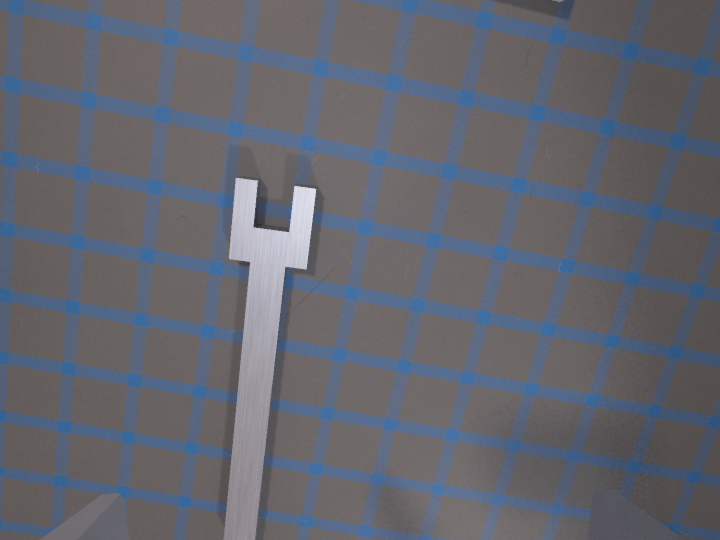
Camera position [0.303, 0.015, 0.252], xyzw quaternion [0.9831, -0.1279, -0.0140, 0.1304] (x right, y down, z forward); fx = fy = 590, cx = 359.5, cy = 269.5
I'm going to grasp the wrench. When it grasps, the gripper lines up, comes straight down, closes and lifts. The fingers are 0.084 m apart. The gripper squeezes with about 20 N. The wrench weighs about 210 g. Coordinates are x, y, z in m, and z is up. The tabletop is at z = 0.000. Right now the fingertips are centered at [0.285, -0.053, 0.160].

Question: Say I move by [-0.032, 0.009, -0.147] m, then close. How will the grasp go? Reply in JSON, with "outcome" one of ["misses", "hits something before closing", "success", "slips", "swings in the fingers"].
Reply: {"outcome": "misses"}
